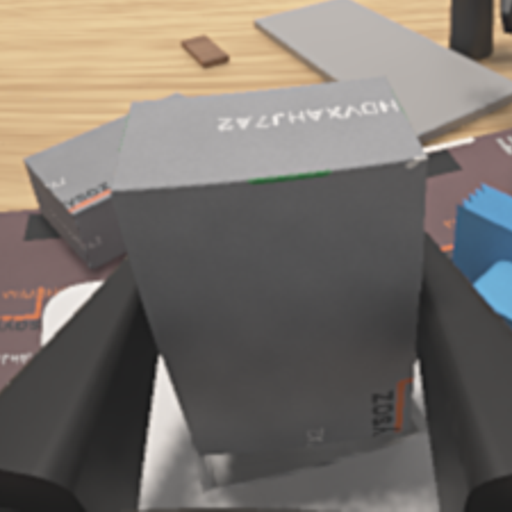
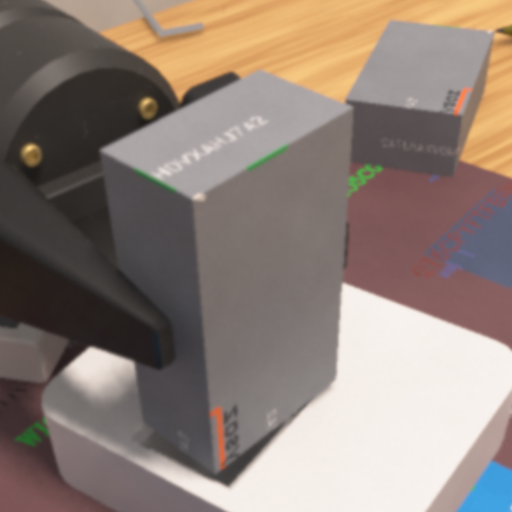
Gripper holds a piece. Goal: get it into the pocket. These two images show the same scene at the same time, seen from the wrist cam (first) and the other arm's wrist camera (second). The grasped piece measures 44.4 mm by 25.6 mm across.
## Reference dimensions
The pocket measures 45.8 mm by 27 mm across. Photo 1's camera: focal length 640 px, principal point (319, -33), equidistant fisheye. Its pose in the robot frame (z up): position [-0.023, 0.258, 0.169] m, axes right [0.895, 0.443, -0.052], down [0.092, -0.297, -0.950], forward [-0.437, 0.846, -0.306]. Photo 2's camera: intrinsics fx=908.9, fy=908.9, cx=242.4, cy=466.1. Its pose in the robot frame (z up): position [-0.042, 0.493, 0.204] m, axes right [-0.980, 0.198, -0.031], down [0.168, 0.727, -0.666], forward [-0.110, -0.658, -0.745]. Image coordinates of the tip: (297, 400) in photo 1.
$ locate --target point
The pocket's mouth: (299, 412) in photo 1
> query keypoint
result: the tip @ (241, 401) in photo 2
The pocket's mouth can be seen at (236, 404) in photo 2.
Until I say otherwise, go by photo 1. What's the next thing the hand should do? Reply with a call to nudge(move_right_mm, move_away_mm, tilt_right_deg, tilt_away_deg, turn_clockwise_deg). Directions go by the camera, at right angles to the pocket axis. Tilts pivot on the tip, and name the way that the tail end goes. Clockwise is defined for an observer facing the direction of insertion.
nudge(0.0, -1.9, 0, 0, -10)
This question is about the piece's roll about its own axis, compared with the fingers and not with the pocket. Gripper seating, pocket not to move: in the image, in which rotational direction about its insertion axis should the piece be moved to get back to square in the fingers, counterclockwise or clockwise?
Clockwise
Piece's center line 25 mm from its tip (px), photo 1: (288, 333)
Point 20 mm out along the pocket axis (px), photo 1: (292, 362)
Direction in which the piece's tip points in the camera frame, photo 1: [0.05, 0.95, 0.31]
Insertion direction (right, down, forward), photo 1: [0.05, 0.95, 0.31]
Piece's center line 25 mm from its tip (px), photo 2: (238, 324)
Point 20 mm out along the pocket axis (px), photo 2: (233, 345)
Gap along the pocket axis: 2.4 mm
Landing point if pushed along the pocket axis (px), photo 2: (241, 407)
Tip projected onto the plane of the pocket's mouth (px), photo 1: (298, 405)
